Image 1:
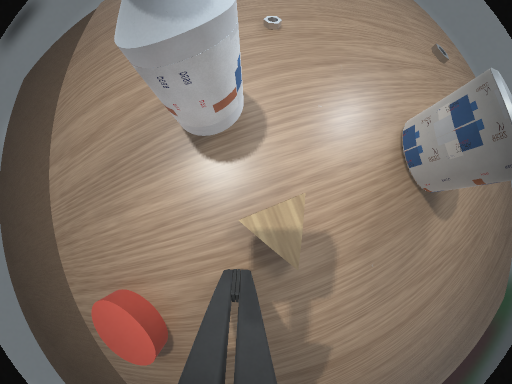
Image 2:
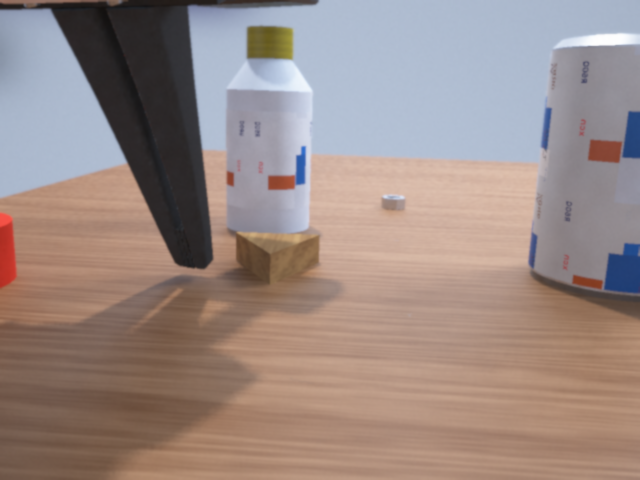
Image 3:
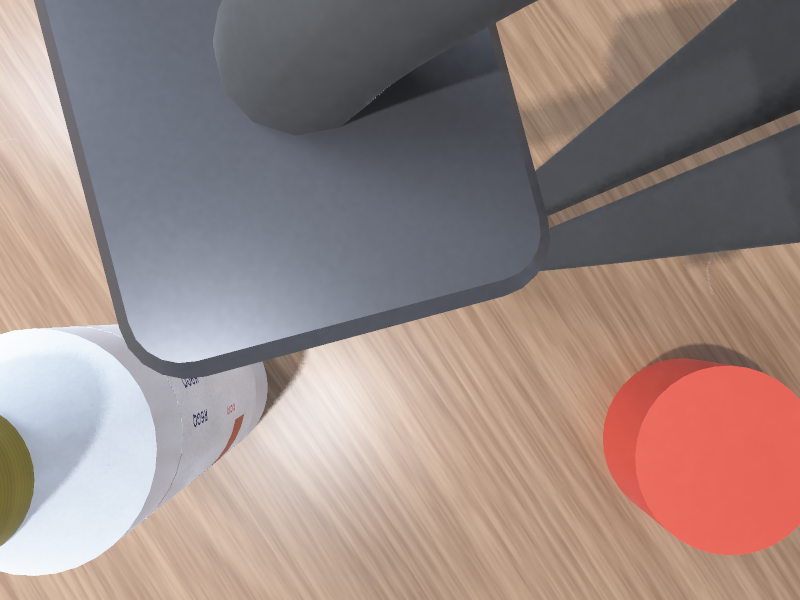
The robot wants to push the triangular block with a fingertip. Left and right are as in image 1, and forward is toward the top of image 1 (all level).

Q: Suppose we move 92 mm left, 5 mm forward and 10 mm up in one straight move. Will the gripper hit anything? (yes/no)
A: no
